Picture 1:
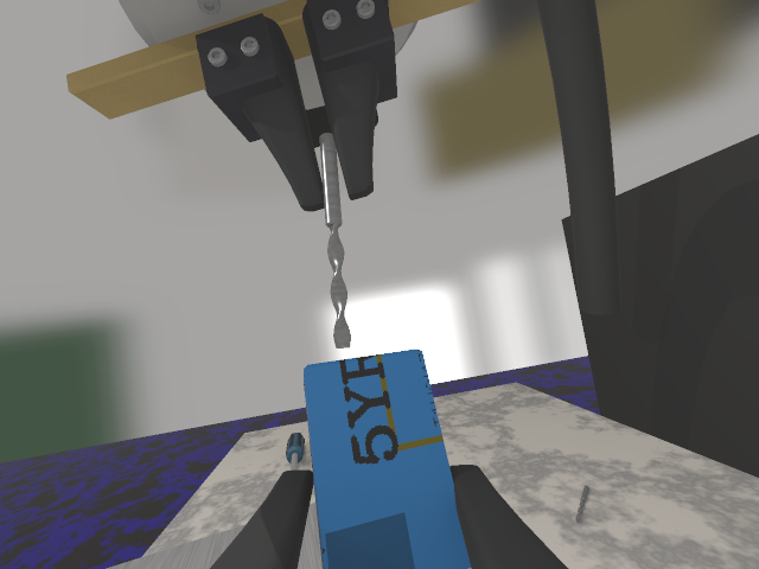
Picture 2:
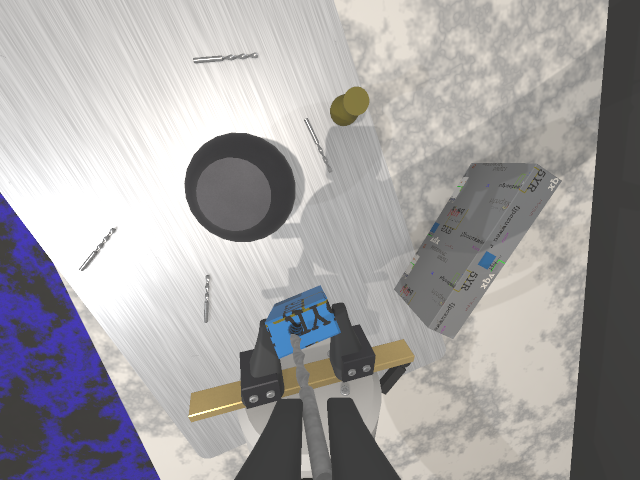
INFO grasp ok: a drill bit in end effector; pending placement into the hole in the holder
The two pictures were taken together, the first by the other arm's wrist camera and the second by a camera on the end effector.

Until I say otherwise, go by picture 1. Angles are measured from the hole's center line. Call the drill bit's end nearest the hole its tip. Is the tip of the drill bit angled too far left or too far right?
Too far left
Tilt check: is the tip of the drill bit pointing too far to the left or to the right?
left
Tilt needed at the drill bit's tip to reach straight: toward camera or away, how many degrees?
Toward, 13°
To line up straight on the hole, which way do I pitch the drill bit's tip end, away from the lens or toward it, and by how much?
Toward the lens, 13°
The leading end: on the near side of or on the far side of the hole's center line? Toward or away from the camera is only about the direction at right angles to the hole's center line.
near side
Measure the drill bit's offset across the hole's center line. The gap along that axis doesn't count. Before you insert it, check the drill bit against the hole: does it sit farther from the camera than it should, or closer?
Closer
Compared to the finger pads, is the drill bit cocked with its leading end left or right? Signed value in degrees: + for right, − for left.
-9
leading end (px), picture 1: (343, 348)
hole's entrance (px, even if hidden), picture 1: (347, 364)
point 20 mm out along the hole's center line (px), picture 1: (335, 283)
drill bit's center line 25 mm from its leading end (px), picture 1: (335, 241)
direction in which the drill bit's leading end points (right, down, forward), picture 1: [0.09, 0.98, -0.17]
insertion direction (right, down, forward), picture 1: [0.18, 0.91, -0.37]
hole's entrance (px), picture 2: (295, 330)
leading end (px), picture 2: (295, 337)
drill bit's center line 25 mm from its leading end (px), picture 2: (304, 382)
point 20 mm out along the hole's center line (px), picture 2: (294, 348)
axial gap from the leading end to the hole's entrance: 3.5 mm
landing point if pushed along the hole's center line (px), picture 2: (295, 334)
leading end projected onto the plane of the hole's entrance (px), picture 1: (345, 363)
